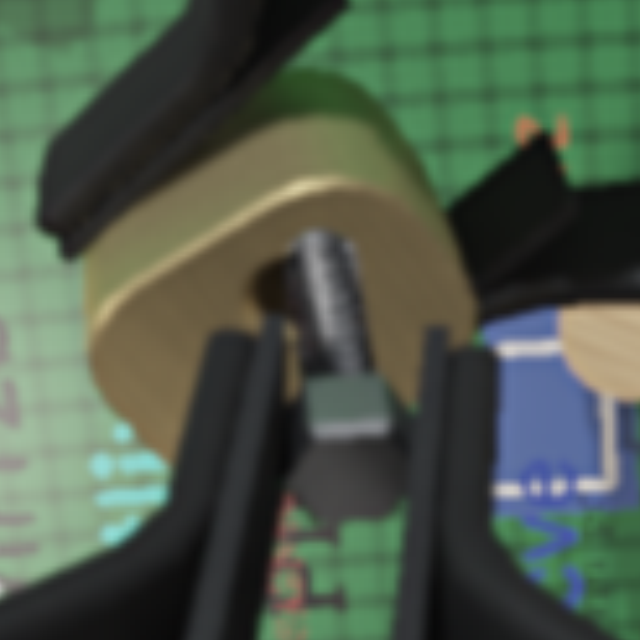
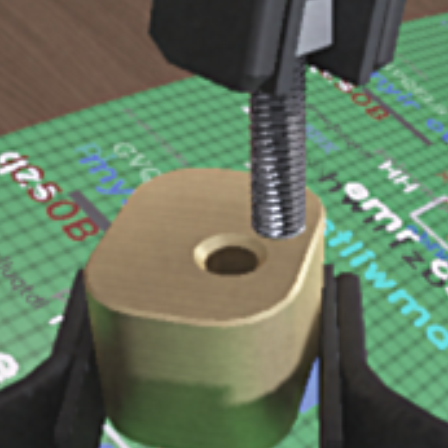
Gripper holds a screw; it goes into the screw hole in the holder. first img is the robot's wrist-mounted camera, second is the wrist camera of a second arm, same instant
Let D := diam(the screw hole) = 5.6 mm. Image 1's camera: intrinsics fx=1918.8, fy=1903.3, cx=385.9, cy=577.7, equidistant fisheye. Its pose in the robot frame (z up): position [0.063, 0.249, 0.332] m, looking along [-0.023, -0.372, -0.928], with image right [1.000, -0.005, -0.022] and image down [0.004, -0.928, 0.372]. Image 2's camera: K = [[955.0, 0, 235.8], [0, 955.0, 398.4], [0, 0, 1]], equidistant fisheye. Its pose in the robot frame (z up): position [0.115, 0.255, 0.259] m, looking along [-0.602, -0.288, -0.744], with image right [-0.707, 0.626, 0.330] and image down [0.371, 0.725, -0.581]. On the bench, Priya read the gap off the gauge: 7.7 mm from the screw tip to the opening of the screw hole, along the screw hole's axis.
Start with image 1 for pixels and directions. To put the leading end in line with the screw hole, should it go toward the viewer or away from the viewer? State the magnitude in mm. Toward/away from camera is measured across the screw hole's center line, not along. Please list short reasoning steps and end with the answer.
Image 1: leading end at (320, 258), screw hole at (291, 297)
Image 2: leading end at (278, 227), screw hole at (230, 254)
Let g be the gap along the axis, d the offset away from image 1's camera, and s the offset to the right in image 1
s ≈ 2.6 mm
In image 1 it looks -2.2 mm out along the axis: 0.55 g + 0.84 d - 0.01 s = -2.2
In image 2 it looks 2.3 mm out along the axis: 0.81 g + 0.36 d - 0.46 s = 2.3
Solving: g = 7.7 mm, d = -7.6 mm
Answer: 7.6 mm away
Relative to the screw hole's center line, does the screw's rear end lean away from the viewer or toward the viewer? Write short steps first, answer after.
If it were straight, the screw would be seen about 32° from end-on
It's seen about 35° from end-on
Its rear end leans 35 - 32 = 3° away from the viewer, so its leading end points toward the viewer
Answer: away
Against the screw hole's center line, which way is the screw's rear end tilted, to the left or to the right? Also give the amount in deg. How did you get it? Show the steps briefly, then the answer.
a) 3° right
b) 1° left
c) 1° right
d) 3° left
Leading end at (320, 258)
20 mm back along its center line: (348, 450)
If it were straight, that would be at (362, 434)
The difference has a component of 17.5 px to the left
At about 16.99 px/mm, that's 17.5 / 16.99 = 1.0 mm
Its rear end leans asin(1.0 / 20) = 3° that way, so its leading end points to the right
Answer: d
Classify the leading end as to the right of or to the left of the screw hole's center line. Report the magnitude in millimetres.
2.6 mm right
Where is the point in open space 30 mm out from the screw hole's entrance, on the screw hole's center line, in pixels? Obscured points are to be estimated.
(347, 563)
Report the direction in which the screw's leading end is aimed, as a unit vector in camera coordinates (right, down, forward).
[-0.11, -0.70, 0.71]
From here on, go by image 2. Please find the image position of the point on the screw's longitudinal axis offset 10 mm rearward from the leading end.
(277, 126)
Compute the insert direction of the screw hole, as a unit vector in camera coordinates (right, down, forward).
[0.02, 0.72, 0.70]
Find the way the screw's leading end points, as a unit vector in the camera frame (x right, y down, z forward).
[0.03, 0.76, 0.65]
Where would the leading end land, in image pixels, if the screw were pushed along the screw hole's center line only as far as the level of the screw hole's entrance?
(278, 293)
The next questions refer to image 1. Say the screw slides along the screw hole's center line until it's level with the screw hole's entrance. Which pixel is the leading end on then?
(306, 202)
